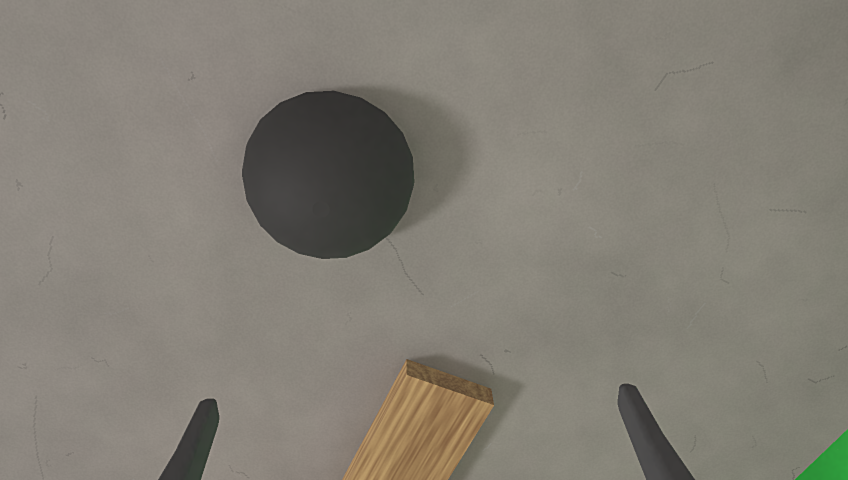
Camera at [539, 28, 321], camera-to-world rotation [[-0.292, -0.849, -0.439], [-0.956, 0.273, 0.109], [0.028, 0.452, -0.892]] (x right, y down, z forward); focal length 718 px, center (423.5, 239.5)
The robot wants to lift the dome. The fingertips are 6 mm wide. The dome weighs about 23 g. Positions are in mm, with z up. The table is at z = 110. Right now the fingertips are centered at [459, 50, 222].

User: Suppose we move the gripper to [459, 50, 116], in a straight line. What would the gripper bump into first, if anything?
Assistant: The dome

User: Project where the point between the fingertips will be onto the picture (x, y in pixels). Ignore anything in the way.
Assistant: [411, 176]

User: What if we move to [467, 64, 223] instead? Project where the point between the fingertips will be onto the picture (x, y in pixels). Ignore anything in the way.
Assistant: [332, 395]

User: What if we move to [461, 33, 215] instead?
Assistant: [506, 350]
